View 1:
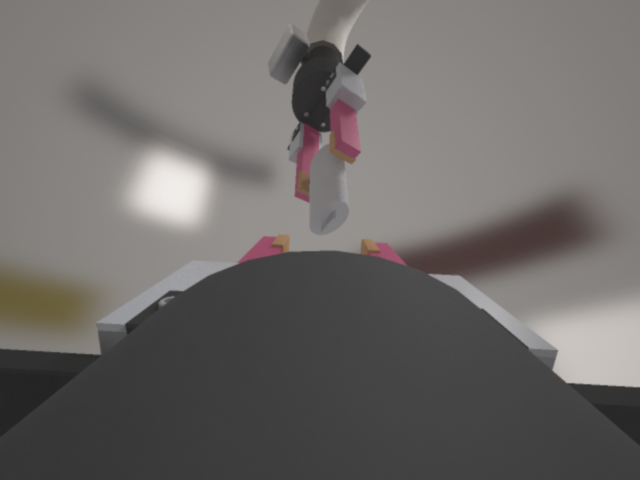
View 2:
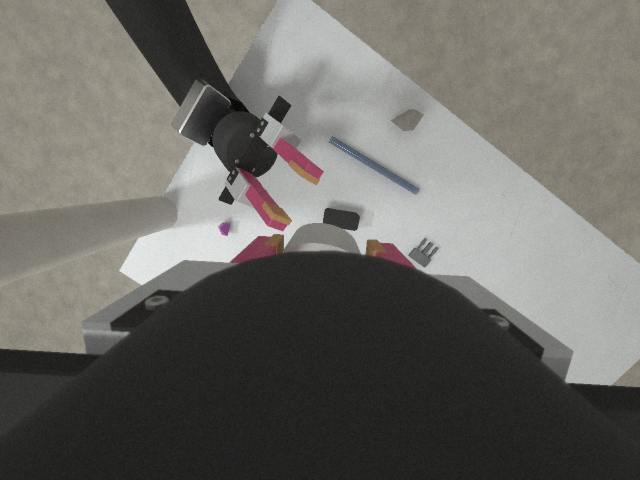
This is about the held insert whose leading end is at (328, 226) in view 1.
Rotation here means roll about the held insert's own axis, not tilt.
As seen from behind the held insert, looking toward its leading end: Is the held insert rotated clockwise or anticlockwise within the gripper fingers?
clockwise

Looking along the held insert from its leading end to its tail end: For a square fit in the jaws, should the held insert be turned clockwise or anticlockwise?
clockwise

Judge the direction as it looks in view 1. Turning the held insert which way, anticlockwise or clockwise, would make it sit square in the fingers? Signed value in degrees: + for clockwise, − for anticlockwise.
+10

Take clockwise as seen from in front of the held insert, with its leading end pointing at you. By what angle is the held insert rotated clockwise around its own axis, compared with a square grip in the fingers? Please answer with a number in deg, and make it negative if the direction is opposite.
-10
